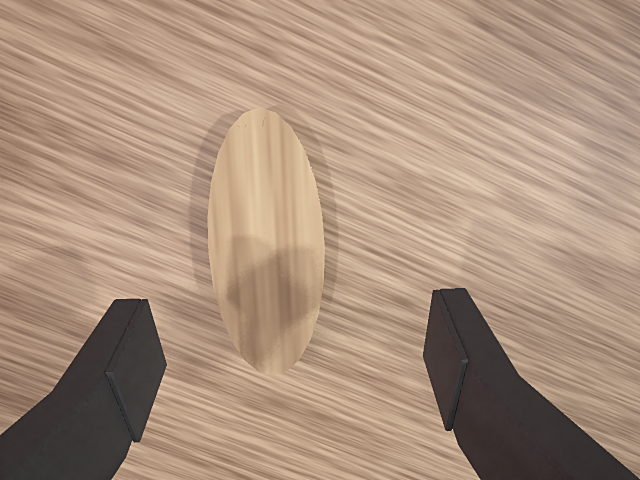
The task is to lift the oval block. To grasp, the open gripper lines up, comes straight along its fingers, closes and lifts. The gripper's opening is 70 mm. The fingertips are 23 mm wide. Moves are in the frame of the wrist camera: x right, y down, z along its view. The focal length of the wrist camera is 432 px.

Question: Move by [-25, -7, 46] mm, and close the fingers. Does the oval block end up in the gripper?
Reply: No

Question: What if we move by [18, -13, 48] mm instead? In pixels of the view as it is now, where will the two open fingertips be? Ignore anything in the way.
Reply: [256, 269] and [444, 263]

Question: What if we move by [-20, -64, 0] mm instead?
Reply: [83, 85] and [352, 79]

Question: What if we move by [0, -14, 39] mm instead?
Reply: [200, 269] and [399, 263]

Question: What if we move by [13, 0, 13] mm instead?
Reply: [218, 323] and [459, 315]

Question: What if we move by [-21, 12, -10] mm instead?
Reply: [54, 394] and [350, 383]

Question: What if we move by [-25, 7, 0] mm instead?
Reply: [61, 359] and [331, 350]

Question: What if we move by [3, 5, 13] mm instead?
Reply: [185, 339] and [426, 331]

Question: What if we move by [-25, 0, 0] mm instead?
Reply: [62, 332] and [332, 324]
